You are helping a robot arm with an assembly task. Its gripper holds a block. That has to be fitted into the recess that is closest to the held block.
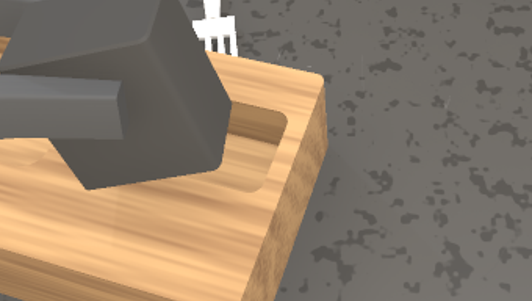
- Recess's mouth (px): (206, 136)
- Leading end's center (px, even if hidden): (160, 145)
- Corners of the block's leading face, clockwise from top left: (107, 123), (231, 102), (219, 169), (86, 190)
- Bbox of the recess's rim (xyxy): [118, 83, 291, 196]
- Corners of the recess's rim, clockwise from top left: (159, 83), (291, 114), (258, 196), (118, 159)
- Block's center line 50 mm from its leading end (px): (89, 30)
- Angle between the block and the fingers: 71°
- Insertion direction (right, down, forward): [0.05, 0.69, 0.72]
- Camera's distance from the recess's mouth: 28.9 cm
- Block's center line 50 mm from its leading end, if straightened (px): (127, 42)
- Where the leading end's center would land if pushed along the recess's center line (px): (167, 169)
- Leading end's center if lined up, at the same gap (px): (200, 112)
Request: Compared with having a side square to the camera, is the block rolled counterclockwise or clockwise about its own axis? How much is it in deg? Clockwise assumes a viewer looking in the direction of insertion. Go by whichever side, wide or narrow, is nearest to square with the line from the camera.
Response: Clockwise, 34°
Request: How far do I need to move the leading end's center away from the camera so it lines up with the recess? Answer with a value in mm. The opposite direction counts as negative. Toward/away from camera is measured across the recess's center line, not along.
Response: +8.1
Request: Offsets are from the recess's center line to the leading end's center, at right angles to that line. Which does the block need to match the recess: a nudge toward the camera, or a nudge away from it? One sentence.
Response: It needs a nudge away from the camera.
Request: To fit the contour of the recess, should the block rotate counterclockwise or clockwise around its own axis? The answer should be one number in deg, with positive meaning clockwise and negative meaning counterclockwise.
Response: +15
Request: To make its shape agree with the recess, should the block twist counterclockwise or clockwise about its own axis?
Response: Clockwise
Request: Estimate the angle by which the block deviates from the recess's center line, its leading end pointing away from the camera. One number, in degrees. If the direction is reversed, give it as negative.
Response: -12
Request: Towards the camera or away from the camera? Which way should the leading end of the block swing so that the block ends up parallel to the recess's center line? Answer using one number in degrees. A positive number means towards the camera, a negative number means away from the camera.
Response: -12
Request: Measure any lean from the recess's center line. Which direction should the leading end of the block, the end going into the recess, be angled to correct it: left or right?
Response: left
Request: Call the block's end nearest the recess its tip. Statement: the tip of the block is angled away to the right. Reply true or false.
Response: true
